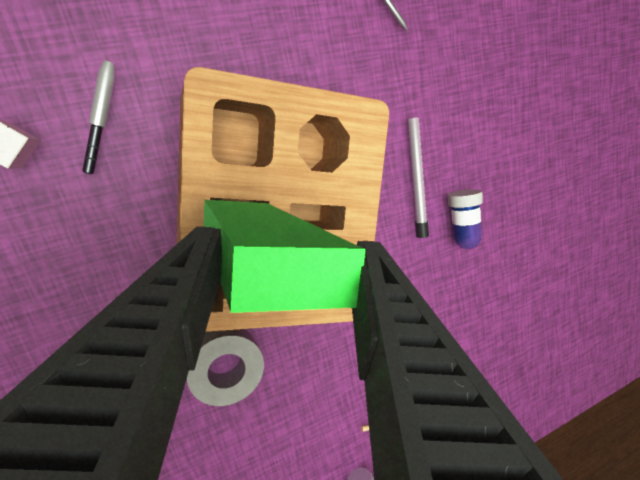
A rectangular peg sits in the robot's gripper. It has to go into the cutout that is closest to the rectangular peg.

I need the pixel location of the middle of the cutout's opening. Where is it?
[239, 213]
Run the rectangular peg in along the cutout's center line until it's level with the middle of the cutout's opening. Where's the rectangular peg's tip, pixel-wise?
[232, 213]
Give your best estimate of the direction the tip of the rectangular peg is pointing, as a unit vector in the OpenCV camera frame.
[-0.34, -0.19, 0.92]
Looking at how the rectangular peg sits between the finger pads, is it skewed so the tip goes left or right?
Left
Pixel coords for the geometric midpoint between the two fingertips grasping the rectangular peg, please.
[288, 255]
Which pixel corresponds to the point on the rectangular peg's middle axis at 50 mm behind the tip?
[252, 231]
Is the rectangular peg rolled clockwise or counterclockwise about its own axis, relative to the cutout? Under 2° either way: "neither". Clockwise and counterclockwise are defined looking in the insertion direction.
neither
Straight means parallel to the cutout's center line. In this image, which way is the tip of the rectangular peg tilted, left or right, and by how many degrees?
Right, 1.8 degrees
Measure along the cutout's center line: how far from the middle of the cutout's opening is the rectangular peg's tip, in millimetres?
Can't tell exactly from nearly end-on: roughly 10 to 33 mm. A side view would settle it.
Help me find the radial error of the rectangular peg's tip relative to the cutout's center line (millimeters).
4.1 mm
